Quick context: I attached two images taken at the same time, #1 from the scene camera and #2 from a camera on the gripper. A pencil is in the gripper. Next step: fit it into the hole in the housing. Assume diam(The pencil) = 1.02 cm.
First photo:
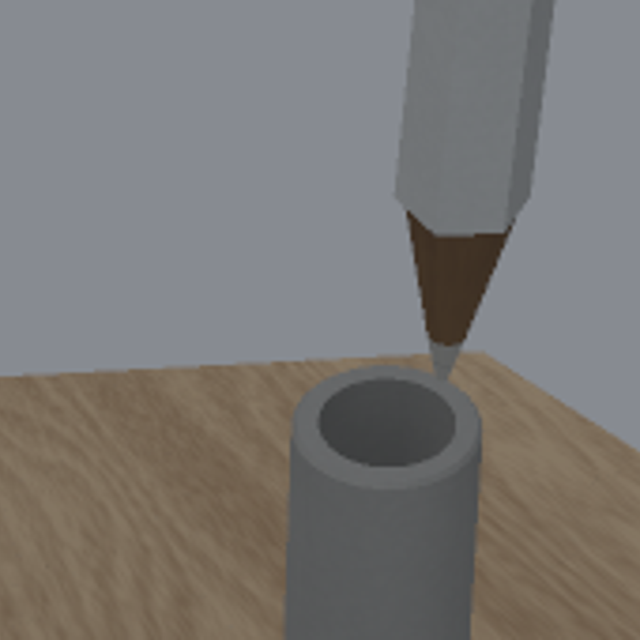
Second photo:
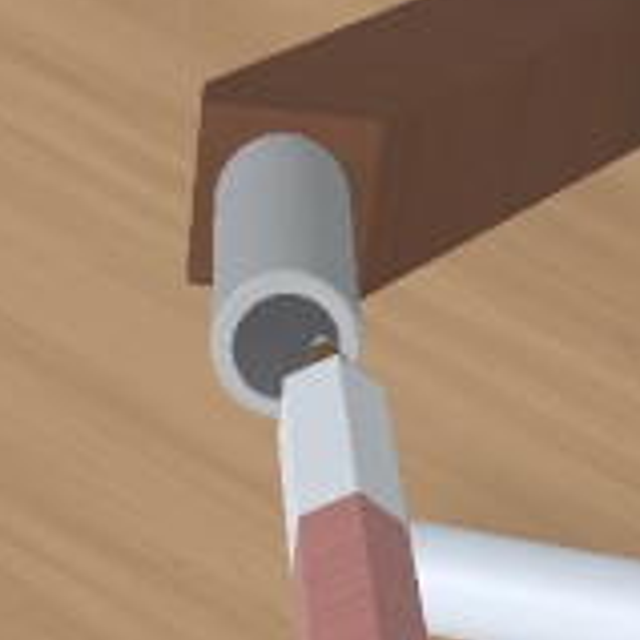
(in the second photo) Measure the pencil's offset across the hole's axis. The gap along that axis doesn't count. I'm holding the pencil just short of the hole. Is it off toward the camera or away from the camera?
It's off toward the camera.

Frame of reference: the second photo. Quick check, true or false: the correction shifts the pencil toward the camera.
False

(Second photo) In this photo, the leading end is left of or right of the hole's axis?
right

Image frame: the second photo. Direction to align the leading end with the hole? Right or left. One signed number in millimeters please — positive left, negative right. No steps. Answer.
3

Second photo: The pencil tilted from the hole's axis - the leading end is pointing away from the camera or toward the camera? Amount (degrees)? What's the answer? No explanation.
away, 2.2°

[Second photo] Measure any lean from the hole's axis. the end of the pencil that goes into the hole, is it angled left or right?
left

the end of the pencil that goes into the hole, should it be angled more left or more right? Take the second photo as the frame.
right
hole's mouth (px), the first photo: [387, 422]
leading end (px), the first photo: [441, 376]
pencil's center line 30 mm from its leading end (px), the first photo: [478, 56]
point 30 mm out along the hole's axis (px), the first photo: [403, 104]
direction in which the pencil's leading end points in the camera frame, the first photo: [-0.12, 0.86, 0.50]
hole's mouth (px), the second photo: [286, 348]
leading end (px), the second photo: [321, 341]
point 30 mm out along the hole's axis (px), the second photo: [290, 484]
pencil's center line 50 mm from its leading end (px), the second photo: [351, 568]
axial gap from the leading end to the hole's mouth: 7 mm
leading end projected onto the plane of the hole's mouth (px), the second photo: [319, 314]
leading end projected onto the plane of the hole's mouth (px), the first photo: [437, 443]

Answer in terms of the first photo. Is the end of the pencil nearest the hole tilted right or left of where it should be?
left
